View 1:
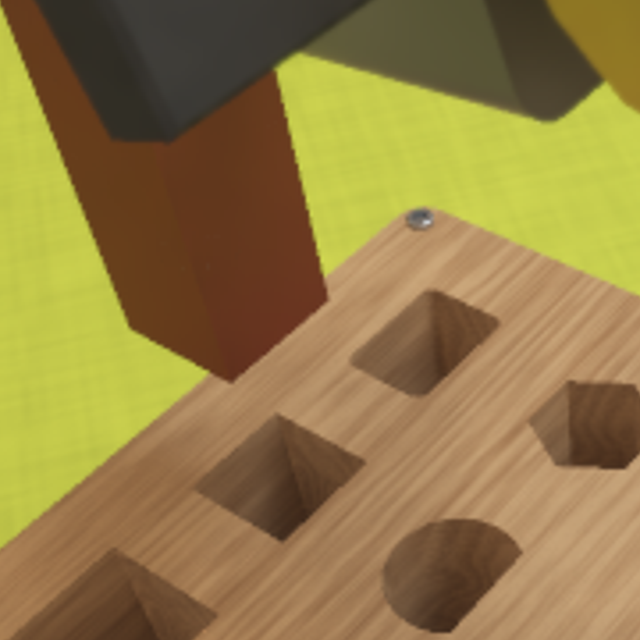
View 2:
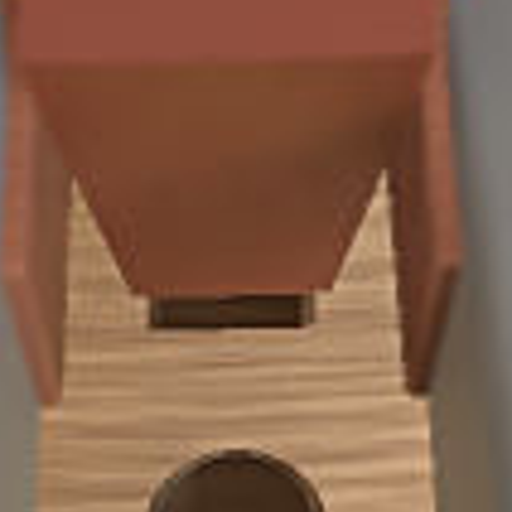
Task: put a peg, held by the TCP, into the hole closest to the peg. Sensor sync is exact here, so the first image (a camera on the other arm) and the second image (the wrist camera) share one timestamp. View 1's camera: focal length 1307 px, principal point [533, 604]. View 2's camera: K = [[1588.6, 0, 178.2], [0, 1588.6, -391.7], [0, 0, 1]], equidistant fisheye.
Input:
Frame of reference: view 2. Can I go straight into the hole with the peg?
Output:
Yes. It's lined up and straight, so slide it straight in.
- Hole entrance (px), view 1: [279, 475]
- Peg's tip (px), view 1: [229, 314]
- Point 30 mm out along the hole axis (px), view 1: [239, 348]
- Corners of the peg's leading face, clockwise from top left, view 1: [129, 329], [228, 251], [329, 300], [231, 384]
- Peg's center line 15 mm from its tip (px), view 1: [204, 235]
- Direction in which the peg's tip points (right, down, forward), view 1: [0.05, 0.59, 0.80]
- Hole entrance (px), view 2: [230, 249]
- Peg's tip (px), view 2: [229, 201]
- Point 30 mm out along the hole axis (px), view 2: [230, 210]
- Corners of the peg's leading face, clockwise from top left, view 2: [132, 111], [322, 106], [330, 292], [132, 297]
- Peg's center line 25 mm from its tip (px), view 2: [228, 155]
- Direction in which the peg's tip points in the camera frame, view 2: [0.03, 0.53, 0.85]
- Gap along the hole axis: 36.9 mm
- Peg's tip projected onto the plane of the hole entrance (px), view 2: [230, 250]
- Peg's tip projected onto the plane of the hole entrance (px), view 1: [280, 475]
